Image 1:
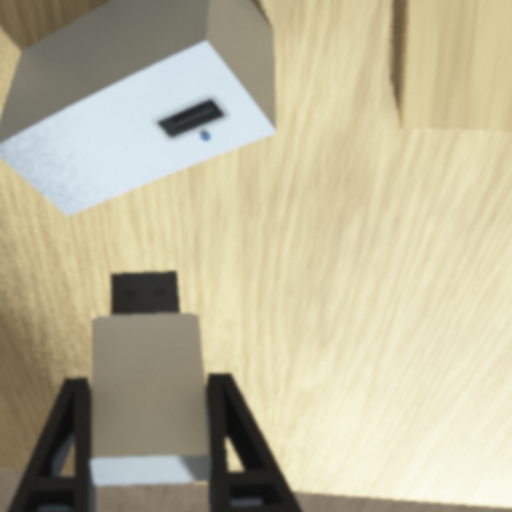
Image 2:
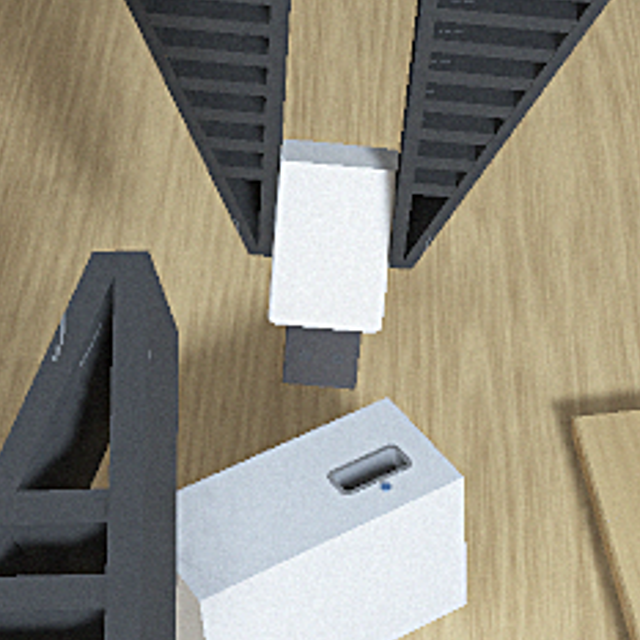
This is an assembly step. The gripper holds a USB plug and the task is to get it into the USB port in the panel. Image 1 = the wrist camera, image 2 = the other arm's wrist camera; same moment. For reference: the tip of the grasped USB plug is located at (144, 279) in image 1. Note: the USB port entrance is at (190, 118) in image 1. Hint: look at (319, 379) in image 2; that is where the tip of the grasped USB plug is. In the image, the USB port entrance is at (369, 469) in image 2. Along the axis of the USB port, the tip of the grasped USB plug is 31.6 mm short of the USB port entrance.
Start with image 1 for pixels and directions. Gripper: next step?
Swing the USB plug's tail end 7° to the left and 10° away from the viewer, pivoting on its tip. Turn it 33° anticlockwise, as seen from its tail end. Shift the USB plug 5.4 mm to the right and 11.5 mm toward the viewer. Then push it straight in.
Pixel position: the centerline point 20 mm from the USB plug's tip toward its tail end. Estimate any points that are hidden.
(147, 364)
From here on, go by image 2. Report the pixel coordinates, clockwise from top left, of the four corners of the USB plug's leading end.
(283, 368), (356, 375), (355, 390), (281, 383)
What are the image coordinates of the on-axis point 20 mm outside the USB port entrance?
(364, 386)
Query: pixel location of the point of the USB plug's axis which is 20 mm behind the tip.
(329, 273)
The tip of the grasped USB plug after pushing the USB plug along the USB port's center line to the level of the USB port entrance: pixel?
(331, 514)
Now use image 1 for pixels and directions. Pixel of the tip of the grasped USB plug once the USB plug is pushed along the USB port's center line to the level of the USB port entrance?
(159, 156)
